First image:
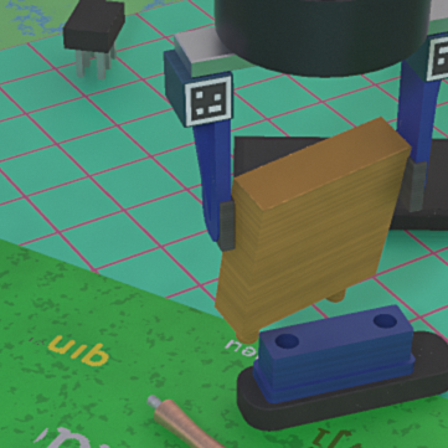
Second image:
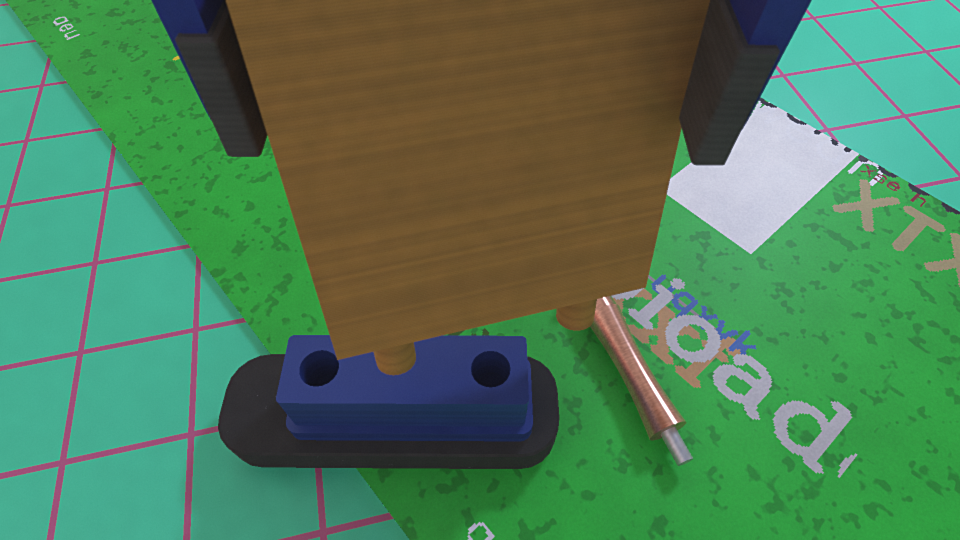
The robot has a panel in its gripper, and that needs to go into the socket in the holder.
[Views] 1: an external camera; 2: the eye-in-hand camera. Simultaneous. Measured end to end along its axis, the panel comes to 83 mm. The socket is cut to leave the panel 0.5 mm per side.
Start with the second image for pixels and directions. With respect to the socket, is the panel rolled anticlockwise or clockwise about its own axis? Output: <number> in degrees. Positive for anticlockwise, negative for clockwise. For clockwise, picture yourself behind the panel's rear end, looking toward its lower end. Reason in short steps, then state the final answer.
Across its lower end, its midline runs from x=377, y=365 to x=591, y=314
Matched to the socket, that would run from x=377, y=339 to x=600, y=337
So it's rolled about 17° anticlockwise
=> 17

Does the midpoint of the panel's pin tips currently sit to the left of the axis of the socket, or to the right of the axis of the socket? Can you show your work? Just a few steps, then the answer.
Lower end at x=488, y=338, socket at x=404, y=368
Gap along the axis ≈ 13.7 mm
Pushed straight in, it lands at x=488, y=364
Its miss has a component of 83.2 px to the right
Scale that way ≈ 4.05 px/mm
Offset = 83.2 / 4.05 = 20.5 mm
=> right

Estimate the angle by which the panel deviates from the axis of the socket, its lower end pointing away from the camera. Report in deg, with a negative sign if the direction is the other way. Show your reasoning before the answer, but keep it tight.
If it were straight, the panel would be seen about 27° from end-on
It's seen about 41° from end-on
Its rear end leans 41 - 27 = 14° further from the camera, so its lower end points nearer to the camera
=> -14

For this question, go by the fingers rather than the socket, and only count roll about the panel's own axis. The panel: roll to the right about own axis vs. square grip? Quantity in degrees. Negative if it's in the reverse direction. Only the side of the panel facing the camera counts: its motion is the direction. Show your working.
Across its lower end, its midline runs from x=377, y=365 to x=591, y=314
Square in the fingers, that would run from x=377, y=340 to x=600, y=337
So it's rolled about 16° to the right
=> 16

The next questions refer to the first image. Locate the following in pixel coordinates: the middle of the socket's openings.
x=336, y=331

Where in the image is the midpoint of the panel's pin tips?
x=290, y=315

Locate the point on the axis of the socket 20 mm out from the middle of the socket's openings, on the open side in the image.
x=339, y=291

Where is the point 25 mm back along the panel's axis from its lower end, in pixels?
x=300, y=273

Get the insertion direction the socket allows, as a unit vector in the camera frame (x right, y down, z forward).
[-0.01, 0.73, 0.68]

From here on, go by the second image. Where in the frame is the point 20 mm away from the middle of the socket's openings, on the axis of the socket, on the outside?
x=394, y=330

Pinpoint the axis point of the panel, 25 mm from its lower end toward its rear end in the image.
x=485, y=257

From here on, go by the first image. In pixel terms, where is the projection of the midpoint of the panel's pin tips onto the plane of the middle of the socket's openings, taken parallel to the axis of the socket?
x=289, y=342

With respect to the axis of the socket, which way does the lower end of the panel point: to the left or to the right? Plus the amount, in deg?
left, 6 deg

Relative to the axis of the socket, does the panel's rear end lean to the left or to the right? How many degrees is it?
right, 6 deg
